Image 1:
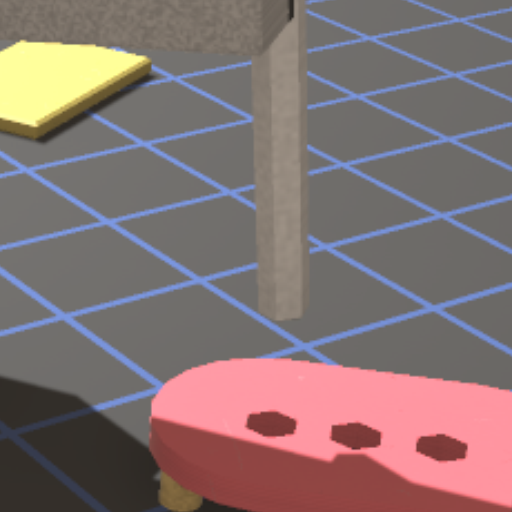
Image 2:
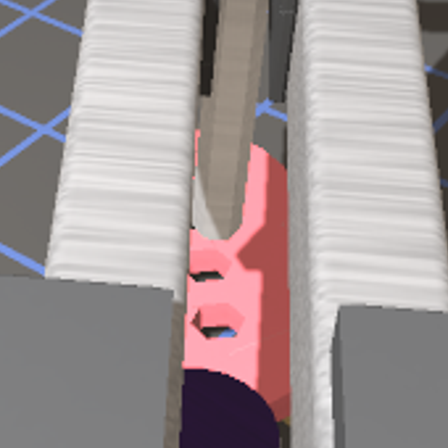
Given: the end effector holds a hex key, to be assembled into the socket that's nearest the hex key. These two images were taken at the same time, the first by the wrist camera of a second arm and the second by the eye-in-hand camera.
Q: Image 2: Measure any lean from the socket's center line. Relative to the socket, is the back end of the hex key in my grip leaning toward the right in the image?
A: Yes
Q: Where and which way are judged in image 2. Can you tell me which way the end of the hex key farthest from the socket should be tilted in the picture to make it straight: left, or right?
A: Left
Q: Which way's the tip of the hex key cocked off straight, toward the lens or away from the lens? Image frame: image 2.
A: Away
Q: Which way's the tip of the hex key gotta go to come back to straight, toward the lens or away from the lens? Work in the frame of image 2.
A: Toward
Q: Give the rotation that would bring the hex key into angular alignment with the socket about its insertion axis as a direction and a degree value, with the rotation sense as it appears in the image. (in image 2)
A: anticlockwise 10 deg
